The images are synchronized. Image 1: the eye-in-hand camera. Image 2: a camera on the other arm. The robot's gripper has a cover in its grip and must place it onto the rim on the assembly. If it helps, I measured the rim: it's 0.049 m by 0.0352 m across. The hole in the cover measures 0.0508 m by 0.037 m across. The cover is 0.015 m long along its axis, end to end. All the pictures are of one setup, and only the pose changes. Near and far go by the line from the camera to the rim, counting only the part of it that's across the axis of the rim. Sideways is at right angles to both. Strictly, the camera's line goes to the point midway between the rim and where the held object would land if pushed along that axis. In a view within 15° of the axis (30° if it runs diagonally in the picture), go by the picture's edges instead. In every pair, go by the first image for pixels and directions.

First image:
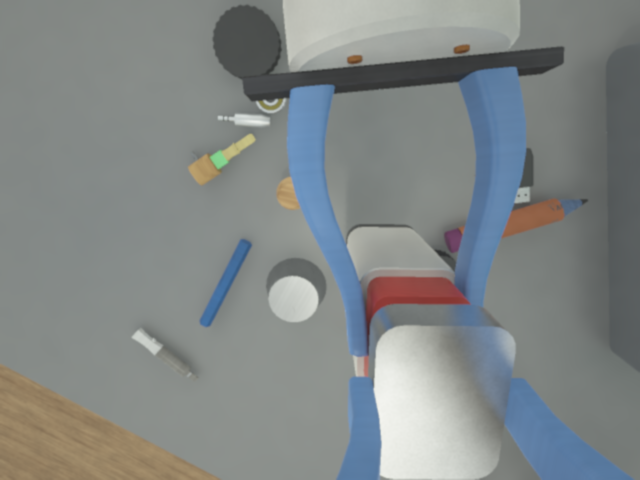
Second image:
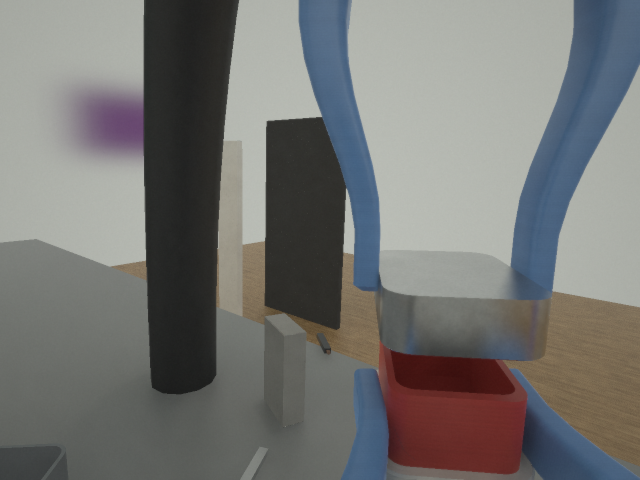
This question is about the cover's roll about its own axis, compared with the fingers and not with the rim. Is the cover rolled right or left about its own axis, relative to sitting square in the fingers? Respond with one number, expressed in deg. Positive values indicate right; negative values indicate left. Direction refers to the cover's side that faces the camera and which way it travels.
0
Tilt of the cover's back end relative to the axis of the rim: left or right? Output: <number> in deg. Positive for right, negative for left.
0
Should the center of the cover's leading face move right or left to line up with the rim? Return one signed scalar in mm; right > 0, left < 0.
0.0
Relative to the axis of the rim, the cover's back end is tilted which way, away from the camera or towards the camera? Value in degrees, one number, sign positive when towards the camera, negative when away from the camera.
0
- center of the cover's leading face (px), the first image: (427, 377)
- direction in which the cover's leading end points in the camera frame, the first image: [0.00, -0.26, 0.97]
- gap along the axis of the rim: 12.0 mm

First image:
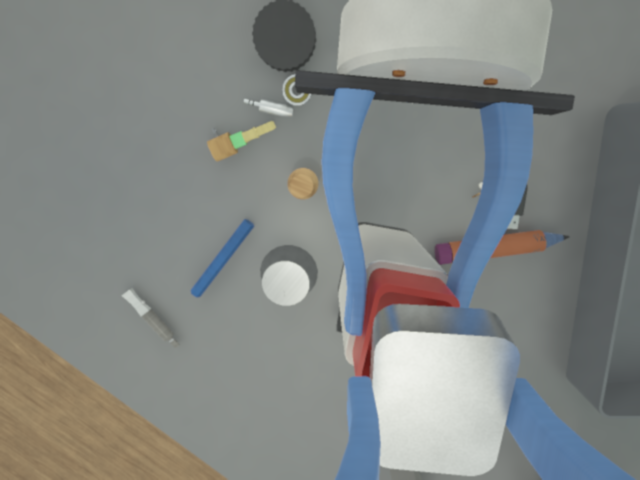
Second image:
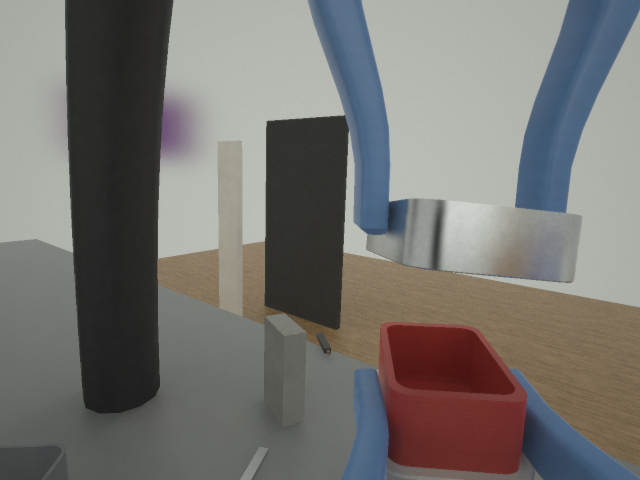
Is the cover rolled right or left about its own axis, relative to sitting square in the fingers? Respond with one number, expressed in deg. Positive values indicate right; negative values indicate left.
0
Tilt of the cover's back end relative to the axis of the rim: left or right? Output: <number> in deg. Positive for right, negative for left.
-8
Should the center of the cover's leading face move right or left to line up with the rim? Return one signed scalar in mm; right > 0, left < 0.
-3.6
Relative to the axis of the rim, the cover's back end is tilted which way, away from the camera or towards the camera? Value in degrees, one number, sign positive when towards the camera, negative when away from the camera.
-4
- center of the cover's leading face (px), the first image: (430, 375)
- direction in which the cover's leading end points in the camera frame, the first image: [0.10, -0.37, 0.92]
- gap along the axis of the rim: 30.3 mm

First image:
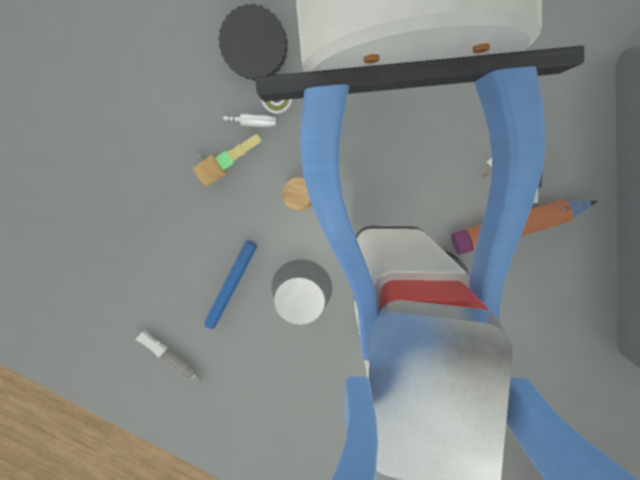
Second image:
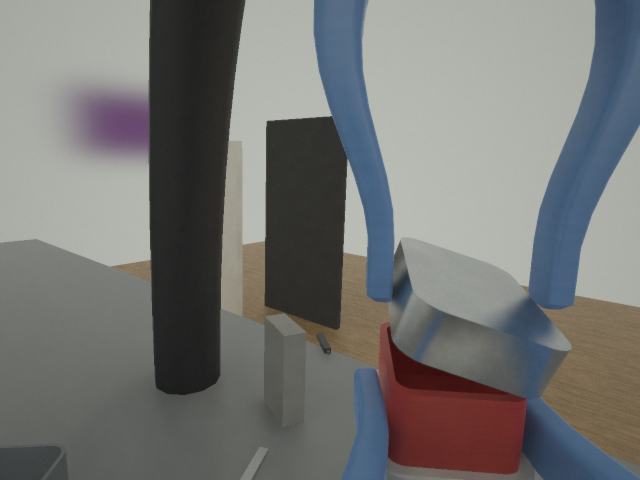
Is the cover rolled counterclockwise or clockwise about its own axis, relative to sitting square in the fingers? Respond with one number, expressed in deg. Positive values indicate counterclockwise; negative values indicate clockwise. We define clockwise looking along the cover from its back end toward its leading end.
-1
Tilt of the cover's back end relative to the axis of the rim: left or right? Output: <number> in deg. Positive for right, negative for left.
-12
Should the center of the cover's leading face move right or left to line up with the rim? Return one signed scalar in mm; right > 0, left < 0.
+2.6
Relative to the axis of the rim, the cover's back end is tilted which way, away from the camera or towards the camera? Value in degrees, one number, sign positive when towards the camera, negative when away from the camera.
+16
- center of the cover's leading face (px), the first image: (434, 381)
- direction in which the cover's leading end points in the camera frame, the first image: [0.30, -0.11, 0.95]
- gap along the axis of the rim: 9.5 mm

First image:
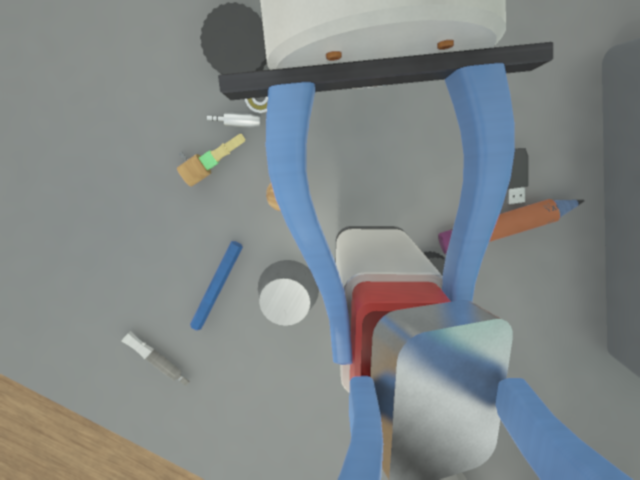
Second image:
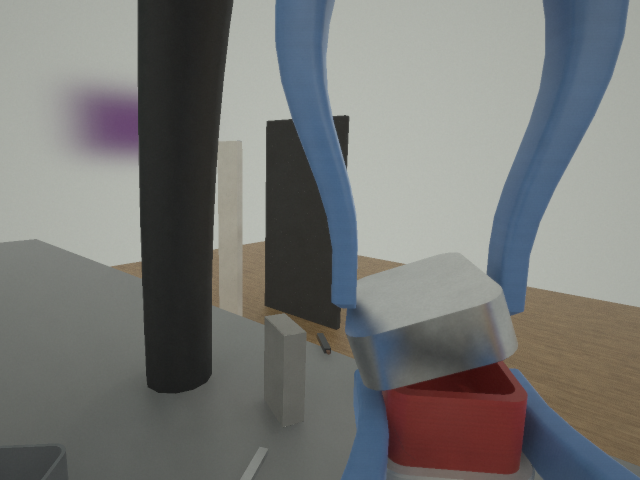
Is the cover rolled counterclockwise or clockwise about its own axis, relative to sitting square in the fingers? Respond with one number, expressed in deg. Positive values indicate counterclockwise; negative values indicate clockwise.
0
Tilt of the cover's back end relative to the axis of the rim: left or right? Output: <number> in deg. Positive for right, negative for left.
+18
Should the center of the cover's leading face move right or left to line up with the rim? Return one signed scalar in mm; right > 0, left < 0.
-4.8
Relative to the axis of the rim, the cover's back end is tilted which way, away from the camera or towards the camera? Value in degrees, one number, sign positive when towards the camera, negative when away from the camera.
-8
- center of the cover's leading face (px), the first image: (423, 378)
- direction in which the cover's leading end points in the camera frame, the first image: [-0.33, -0.25, 0.91]
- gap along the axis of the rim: 6.9 mm

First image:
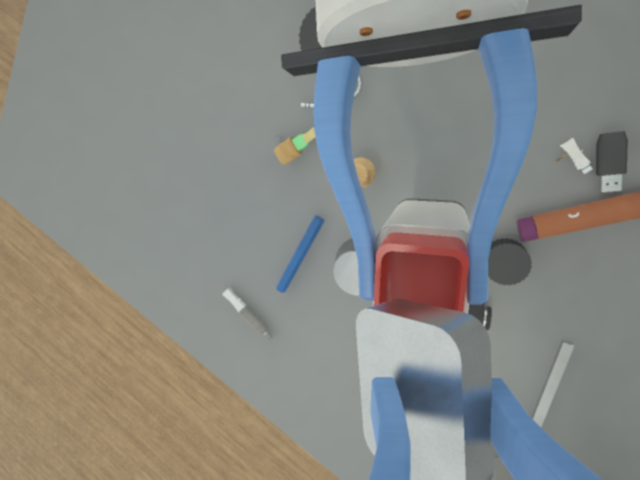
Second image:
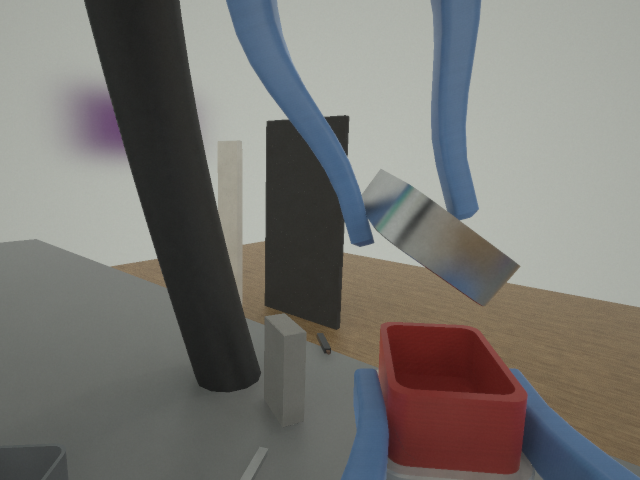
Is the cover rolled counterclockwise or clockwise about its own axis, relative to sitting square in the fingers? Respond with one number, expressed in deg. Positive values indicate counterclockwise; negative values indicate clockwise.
+8
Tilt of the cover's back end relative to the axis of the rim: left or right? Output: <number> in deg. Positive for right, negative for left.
-35
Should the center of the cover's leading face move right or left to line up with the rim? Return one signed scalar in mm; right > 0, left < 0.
-8.7
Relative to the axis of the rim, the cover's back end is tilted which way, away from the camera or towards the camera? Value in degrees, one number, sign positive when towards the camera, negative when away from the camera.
0
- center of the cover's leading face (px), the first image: (434, 384)
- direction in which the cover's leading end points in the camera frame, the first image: [0.79, -0.14, 0.60]
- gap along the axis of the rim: 30.8 mm
